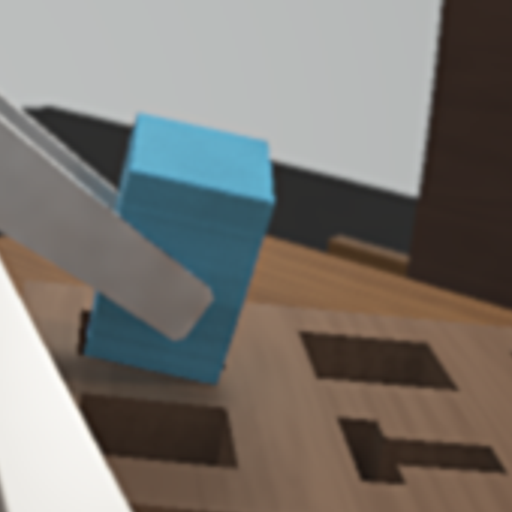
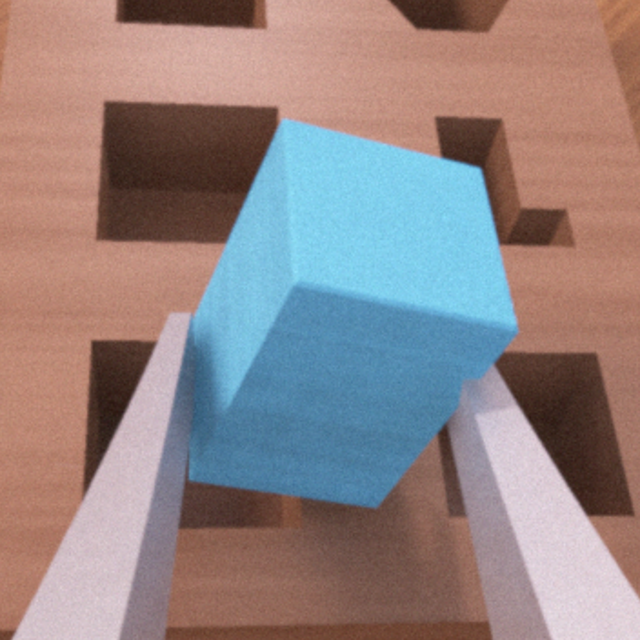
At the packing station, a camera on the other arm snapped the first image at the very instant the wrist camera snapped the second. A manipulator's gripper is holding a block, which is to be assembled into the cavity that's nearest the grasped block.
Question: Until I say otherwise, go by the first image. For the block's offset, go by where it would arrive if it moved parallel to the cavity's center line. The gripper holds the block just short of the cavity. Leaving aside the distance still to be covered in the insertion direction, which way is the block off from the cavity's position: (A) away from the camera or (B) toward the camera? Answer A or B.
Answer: B
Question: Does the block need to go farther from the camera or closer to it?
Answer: Farther from the camera, by 14.3 mm.
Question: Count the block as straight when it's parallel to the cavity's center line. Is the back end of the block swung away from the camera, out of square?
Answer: No
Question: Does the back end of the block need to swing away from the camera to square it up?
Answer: Yes
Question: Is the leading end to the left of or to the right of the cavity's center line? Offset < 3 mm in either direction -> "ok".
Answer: ok
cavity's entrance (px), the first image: (150, 338)
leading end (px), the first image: (154, 334)
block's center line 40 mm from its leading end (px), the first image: (195, 184)
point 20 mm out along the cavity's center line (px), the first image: (159, 259)
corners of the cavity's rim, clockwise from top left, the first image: (80, 309), (215, 322), (226, 369), (76, 354)
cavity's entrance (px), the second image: (192, 430)
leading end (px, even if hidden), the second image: (280, 414)
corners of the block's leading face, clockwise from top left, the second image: (193, 328), (355, 359), (371, 506), (191, 479)
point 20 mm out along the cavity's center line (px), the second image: (195, 370)
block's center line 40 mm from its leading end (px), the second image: (375, 256)
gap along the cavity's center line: 5.7 mm
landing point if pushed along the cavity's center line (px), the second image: (276, 430)
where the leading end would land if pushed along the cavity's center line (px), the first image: (151, 357)
